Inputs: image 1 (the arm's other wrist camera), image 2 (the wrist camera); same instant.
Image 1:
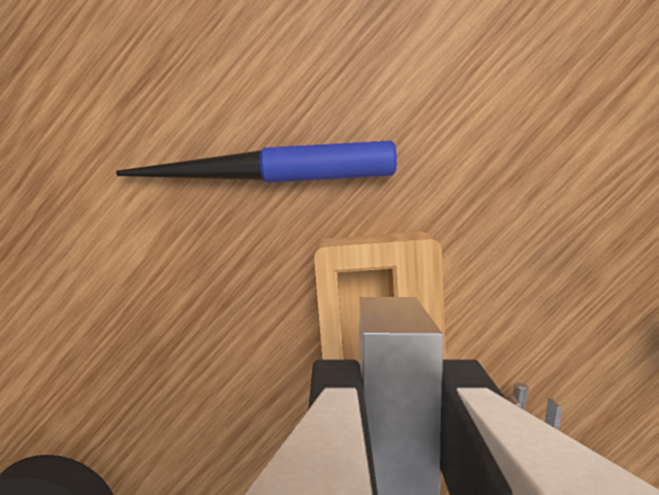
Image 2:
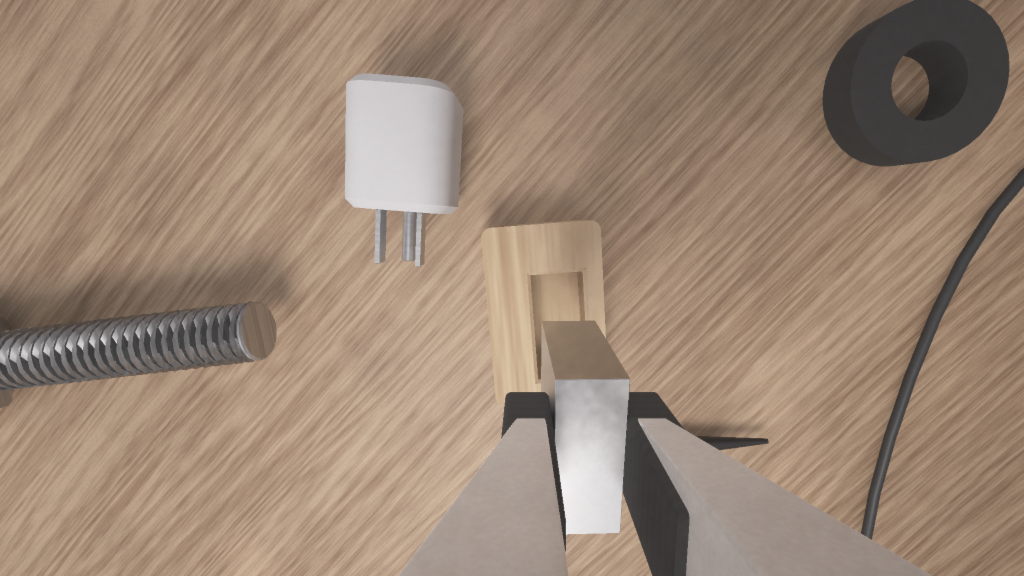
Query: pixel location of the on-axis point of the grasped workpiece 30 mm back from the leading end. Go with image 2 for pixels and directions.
[587, 452]
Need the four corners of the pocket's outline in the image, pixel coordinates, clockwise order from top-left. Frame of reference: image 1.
[336, 273], [393, 269], [399, 381], [345, 384]
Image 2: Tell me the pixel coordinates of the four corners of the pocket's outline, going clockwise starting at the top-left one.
[530, 275], [583, 271], [588, 376], [538, 380]
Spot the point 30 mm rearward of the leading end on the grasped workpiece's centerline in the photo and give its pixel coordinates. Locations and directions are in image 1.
[400, 421]
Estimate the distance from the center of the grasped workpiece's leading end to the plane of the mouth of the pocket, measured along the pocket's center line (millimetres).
38.3 mm
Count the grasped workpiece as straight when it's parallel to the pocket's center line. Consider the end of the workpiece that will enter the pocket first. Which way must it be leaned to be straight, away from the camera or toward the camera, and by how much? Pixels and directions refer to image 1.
Toward the camera, 4.9°
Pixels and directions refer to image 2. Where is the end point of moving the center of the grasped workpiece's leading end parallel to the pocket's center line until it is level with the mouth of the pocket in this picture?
[555, 339]
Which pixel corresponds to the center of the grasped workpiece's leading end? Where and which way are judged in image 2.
[566, 381]
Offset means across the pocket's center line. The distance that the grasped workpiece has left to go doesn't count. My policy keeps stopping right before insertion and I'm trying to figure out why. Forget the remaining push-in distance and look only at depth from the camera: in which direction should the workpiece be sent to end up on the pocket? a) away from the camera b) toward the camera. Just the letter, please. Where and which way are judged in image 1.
a
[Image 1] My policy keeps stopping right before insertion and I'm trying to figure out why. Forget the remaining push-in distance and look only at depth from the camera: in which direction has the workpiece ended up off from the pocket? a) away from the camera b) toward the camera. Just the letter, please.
b
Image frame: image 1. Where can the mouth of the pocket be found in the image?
[368, 328]
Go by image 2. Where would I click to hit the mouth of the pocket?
[560, 327]
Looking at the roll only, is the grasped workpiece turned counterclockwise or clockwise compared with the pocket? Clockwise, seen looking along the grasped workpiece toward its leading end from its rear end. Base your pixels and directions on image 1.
clockwise
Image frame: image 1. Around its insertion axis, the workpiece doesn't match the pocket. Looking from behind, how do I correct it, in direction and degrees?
Counter-clockwise by 4.3°
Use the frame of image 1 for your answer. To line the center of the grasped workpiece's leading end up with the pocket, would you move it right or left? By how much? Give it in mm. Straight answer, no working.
left, 2.4 mm
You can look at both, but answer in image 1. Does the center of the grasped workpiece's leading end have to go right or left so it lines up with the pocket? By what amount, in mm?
left, 2.4 mm
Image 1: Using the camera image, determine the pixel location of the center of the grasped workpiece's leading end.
[386, 364]
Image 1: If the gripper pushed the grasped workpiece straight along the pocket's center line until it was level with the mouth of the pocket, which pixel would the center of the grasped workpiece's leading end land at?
[373, 315]
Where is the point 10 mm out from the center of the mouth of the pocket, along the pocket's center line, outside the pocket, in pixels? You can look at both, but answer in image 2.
[562, 335]
